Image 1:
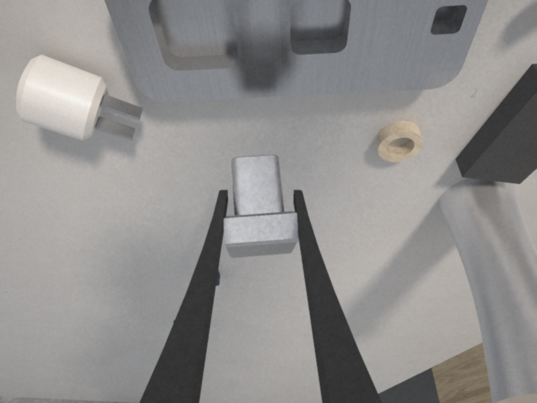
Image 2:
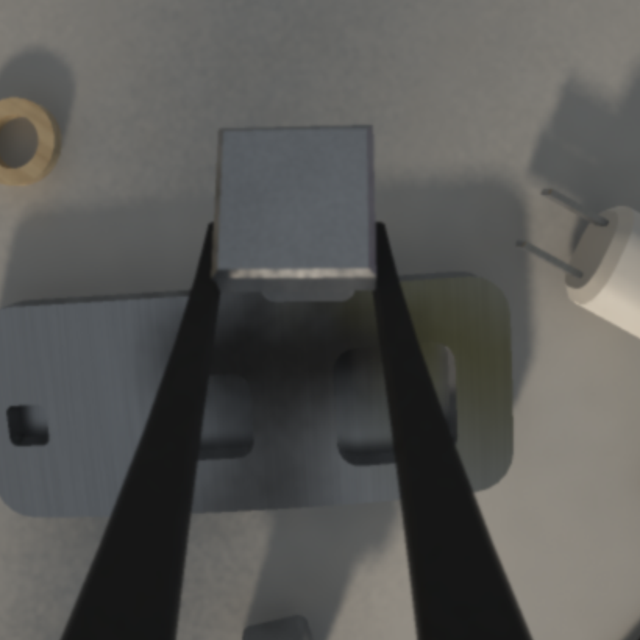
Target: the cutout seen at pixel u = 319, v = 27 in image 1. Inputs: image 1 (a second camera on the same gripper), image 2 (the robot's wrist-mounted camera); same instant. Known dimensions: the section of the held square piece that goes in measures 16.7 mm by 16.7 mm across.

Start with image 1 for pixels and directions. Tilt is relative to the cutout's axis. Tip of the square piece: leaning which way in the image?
Left
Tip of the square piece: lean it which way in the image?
Right
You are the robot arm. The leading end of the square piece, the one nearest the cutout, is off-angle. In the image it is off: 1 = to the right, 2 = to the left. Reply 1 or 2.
2
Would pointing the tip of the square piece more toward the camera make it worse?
Yes
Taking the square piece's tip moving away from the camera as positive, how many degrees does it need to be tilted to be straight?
20°
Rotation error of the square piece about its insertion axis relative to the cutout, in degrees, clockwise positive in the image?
+4
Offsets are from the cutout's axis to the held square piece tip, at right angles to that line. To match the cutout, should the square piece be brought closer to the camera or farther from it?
Closer
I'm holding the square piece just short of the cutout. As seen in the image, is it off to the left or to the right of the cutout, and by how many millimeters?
To the left, 23.9 mm
